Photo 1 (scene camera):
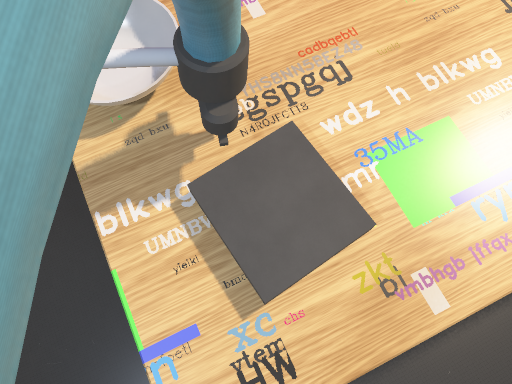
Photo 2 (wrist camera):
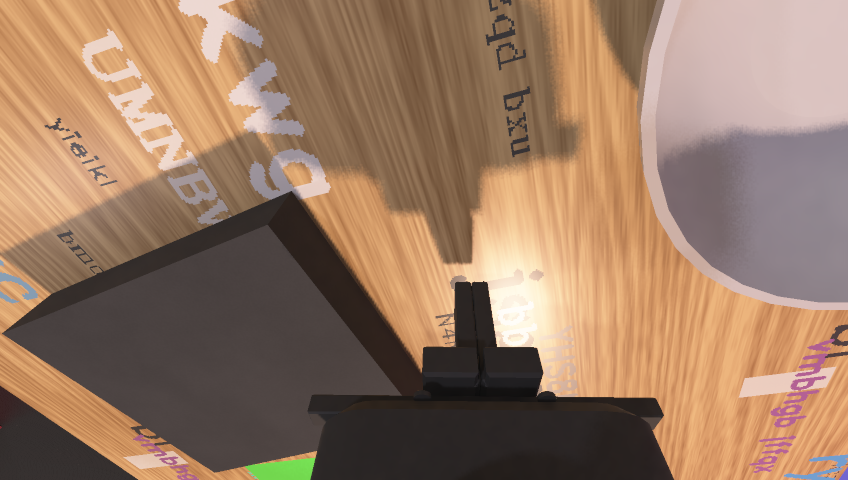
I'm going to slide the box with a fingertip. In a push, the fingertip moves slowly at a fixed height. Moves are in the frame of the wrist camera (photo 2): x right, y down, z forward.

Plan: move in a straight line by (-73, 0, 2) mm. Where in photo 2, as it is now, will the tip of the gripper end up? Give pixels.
(288, 295)

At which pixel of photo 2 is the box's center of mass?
(244, 362)

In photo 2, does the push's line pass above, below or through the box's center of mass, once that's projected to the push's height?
Above it

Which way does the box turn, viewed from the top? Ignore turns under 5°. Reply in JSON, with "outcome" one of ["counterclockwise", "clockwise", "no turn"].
{"outcome": "counterclockwise"}
